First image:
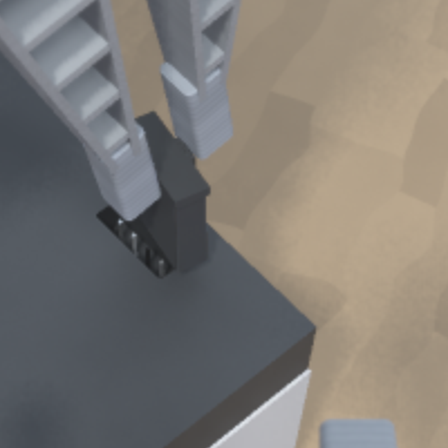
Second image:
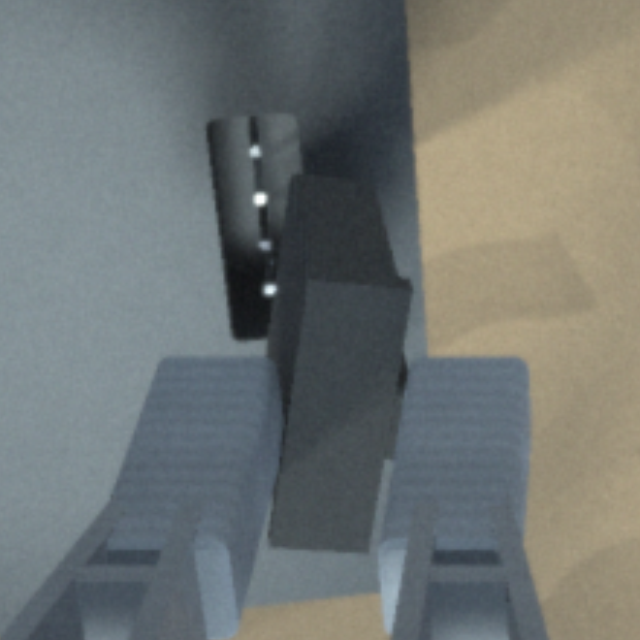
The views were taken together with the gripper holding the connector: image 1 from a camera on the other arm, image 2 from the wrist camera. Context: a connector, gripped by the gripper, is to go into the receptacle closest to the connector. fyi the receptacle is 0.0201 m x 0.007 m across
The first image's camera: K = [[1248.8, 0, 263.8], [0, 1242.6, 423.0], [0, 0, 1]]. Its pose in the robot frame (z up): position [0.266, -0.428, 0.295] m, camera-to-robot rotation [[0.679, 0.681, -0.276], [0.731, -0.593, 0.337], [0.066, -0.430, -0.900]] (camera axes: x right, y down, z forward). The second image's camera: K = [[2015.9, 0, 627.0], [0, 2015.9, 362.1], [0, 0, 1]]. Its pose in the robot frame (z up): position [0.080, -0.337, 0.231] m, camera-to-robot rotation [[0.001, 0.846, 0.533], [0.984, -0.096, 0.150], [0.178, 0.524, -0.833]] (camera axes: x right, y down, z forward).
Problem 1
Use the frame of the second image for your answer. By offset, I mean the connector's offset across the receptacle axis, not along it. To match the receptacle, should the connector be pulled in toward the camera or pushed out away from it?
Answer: Pulled in

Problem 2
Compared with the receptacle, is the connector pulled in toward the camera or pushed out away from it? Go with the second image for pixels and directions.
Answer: Pushed out

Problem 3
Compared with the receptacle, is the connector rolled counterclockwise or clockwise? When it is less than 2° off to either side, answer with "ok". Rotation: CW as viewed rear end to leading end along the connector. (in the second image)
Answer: Clockwise

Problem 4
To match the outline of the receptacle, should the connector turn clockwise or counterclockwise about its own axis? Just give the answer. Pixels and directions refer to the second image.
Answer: Counterclockwise

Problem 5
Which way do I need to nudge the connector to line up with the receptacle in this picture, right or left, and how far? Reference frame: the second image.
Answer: Left, 3.8 mm

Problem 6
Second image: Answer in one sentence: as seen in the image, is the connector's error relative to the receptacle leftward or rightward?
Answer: Its error is rightward.

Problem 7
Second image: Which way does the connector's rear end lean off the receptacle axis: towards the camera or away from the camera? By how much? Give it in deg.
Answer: 5° towards

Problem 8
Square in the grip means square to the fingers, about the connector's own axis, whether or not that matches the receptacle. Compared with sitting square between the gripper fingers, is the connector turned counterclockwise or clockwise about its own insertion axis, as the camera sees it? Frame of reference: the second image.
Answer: Clockwise

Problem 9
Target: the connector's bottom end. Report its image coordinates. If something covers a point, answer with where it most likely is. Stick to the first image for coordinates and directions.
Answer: (168, 232)

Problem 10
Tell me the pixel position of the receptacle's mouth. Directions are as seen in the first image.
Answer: (140, 237)

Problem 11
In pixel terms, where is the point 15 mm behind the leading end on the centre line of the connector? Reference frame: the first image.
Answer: (165, 181)

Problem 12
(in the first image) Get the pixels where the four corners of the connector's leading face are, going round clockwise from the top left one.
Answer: (130, 204), (159, 192), (208, 260), (177, 274)

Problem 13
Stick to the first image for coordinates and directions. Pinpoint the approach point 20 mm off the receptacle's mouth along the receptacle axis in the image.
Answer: (138, 176)

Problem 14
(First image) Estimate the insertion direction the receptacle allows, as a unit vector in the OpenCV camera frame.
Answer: [-0.07, 0.43, 0.90]

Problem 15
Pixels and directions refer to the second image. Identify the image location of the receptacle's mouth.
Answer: (263, 231)

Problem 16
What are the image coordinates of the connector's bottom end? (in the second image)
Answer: (316, 291)

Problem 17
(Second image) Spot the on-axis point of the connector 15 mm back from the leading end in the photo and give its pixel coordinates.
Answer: (331, 376)

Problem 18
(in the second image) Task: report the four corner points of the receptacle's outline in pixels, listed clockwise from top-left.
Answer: (204, 119), (296, 112), (317, 334), (232, 342)

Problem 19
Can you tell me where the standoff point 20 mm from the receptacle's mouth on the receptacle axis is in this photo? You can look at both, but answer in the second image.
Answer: (270, 362)

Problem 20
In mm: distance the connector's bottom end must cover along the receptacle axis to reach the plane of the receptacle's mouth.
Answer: 3.0 mm

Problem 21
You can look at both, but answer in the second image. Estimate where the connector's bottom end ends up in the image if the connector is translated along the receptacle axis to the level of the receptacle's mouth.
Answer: (314, 273)

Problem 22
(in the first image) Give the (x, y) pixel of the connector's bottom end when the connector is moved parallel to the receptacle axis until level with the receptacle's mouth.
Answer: (168, 241)
